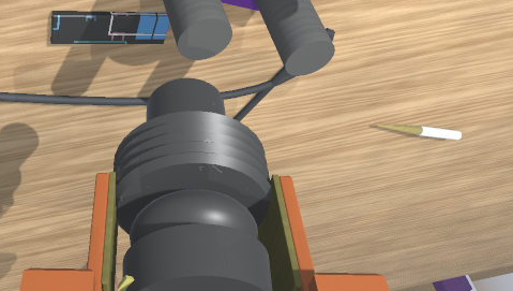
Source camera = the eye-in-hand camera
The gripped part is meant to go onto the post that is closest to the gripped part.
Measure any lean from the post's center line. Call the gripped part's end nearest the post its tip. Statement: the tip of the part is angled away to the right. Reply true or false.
true
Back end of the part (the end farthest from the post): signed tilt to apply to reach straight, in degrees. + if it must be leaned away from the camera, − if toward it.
14°
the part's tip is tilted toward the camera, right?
no
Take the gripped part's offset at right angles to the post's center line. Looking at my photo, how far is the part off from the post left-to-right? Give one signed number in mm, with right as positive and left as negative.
-12 mm
